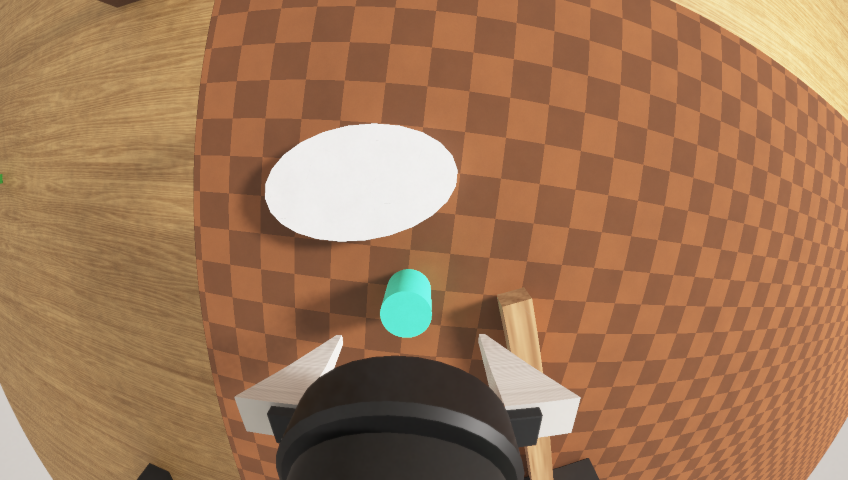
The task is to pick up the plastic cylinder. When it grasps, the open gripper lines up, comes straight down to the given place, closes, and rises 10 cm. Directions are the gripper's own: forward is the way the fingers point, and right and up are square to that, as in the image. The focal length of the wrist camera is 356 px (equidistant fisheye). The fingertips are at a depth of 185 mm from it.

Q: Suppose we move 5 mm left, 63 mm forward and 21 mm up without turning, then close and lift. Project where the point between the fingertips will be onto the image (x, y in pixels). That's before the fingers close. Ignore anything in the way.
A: (405, 266)

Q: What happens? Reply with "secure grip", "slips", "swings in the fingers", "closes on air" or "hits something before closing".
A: closes on air

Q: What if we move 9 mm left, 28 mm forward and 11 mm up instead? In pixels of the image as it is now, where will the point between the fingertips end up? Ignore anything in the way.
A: (396, 300)
